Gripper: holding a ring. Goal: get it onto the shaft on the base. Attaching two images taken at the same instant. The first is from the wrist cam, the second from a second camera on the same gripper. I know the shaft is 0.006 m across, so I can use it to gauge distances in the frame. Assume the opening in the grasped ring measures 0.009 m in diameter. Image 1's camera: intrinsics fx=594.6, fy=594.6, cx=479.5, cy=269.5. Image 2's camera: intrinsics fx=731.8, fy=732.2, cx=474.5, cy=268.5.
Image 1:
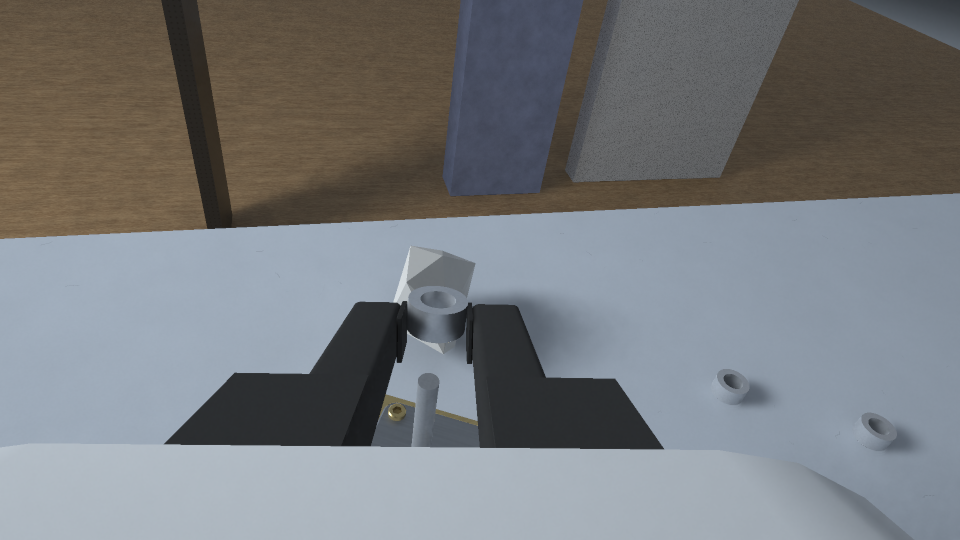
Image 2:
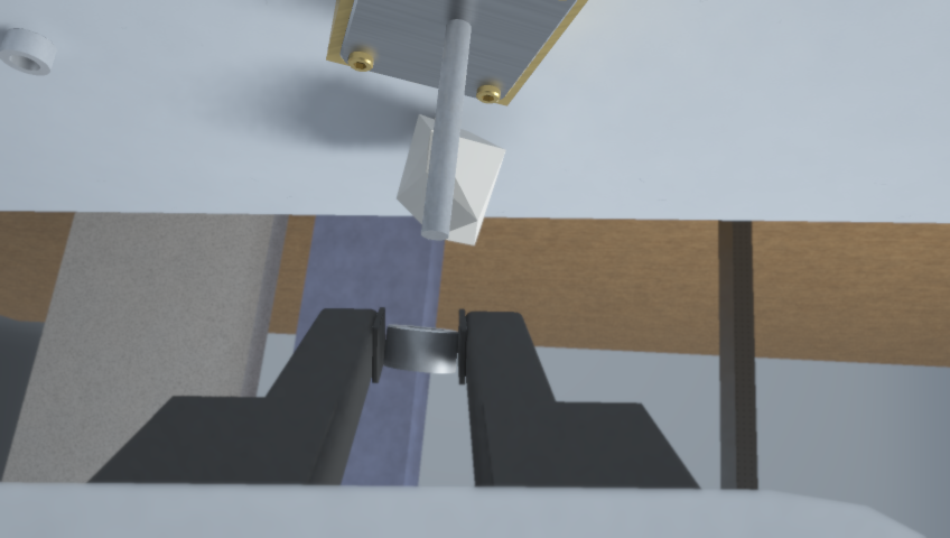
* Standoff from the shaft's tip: 20.4 mm
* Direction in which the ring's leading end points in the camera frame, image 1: [-0.12, 0.90, 0.42]
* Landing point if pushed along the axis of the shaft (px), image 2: (433, 236)
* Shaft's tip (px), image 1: (428, 381)
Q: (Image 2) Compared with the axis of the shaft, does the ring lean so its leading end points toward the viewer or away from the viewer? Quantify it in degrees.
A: 15 degrees toward
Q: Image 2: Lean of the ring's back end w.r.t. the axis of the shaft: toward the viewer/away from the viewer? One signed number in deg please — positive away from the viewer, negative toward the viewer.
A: 15
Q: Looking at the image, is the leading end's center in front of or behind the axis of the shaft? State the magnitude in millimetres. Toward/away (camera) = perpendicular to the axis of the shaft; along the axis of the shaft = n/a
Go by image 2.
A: 0.8 mm behind
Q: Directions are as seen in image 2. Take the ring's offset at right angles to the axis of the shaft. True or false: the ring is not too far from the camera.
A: False
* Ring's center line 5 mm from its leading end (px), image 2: (421, 352)
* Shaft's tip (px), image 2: (434, 235)
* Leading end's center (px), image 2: (423, 328)
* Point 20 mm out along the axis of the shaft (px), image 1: (434, 331)
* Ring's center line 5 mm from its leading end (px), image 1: (437, 311)
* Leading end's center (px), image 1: (435, 328)
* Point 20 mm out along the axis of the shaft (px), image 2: (424, 325)
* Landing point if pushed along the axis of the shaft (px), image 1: (429, 379)
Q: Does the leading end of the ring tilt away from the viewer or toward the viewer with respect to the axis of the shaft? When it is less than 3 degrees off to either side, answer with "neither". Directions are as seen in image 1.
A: Toward
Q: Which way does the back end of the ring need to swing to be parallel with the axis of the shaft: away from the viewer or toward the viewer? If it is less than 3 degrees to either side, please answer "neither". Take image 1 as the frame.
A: Toward
